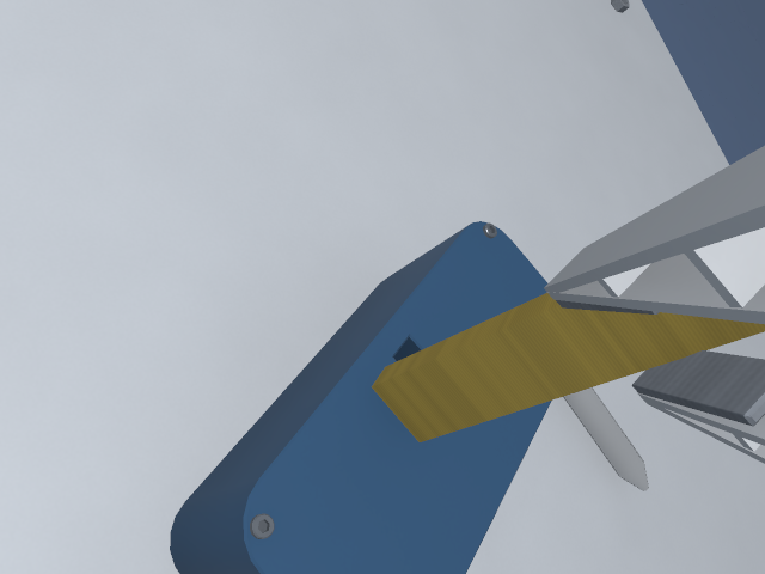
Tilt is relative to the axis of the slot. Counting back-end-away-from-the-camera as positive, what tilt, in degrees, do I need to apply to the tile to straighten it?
-7.6 degrees
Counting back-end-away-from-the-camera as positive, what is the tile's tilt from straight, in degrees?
7.6 degrees
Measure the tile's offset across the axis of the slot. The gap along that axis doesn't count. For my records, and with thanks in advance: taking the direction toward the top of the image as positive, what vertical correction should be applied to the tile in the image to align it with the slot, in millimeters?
+4 mm
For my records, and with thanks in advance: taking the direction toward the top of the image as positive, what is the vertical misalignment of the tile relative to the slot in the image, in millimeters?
-4 mm
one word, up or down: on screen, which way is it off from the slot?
down
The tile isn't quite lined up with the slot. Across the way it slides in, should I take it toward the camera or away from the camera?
away
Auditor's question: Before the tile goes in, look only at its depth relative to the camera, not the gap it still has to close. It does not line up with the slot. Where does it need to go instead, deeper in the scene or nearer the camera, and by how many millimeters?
Deeper in the scene, 12 mm
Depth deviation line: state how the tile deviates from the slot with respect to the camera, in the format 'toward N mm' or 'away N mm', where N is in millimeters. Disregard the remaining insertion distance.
toward 12 mm
